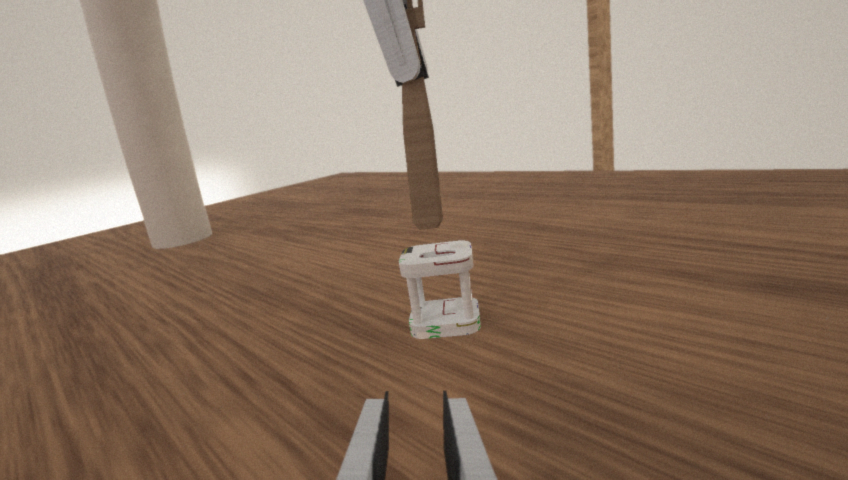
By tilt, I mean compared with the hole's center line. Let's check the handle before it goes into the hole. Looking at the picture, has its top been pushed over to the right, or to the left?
Right
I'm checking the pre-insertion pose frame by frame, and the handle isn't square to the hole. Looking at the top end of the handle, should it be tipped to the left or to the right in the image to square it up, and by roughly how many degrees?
To the left, about 2°
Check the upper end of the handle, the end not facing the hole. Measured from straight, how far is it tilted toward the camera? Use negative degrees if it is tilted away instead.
-13°
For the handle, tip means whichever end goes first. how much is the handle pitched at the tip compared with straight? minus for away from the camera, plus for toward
+13°
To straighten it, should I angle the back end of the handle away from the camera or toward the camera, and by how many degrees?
Toward the camera, 13 degrees
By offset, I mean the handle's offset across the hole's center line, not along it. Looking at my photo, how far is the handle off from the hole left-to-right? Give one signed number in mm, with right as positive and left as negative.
-2.7 mm
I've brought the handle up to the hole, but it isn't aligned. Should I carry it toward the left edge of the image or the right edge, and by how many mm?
The right edge, 2.7 mm
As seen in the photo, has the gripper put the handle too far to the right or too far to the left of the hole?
It has put it too far to the left.
